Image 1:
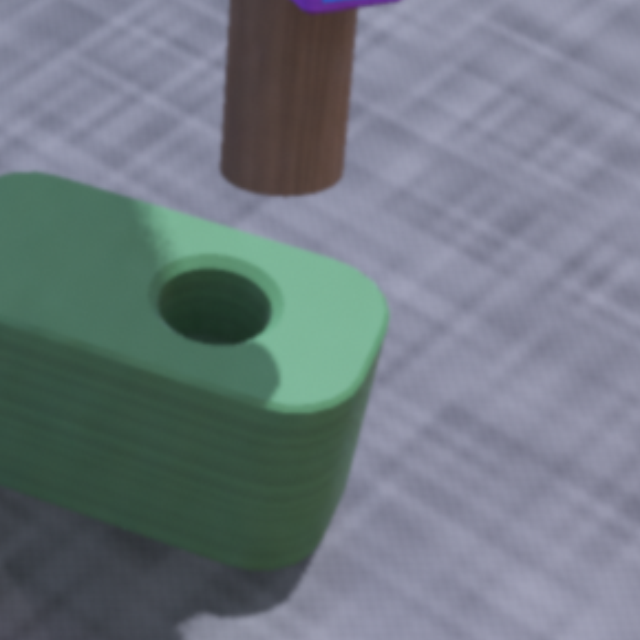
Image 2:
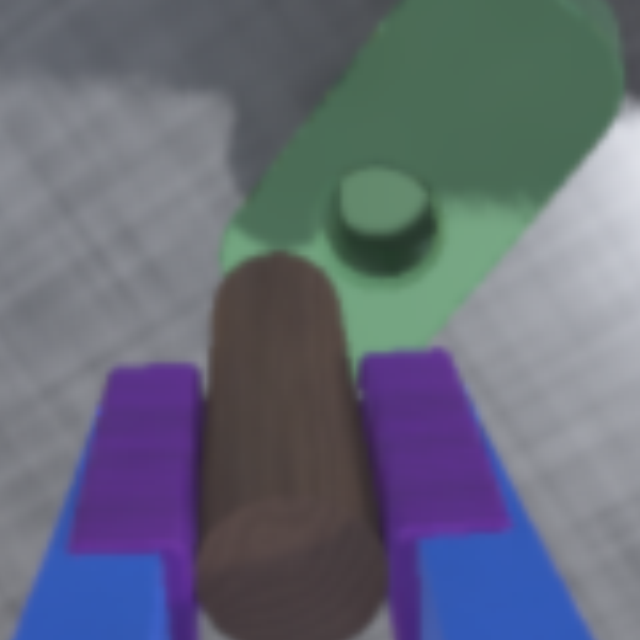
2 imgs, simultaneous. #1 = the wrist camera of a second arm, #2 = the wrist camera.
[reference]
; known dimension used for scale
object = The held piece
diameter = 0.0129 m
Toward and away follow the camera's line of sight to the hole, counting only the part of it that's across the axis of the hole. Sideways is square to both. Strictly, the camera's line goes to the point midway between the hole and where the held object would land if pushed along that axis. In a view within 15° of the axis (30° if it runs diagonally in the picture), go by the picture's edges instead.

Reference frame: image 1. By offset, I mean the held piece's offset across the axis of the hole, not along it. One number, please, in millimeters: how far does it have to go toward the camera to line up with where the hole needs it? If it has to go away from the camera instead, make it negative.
-4.9 mm

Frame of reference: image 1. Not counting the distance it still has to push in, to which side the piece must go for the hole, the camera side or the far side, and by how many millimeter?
To the far side, 4.9 mm.

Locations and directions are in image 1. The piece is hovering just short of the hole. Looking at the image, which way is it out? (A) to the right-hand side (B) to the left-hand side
A

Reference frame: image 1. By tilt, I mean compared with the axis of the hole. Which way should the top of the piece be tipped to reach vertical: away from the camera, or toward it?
toward

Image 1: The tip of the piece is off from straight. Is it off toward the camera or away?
toward

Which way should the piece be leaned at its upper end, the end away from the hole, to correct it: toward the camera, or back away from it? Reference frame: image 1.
Toward the camera

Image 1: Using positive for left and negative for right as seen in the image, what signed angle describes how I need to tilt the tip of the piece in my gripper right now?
6°
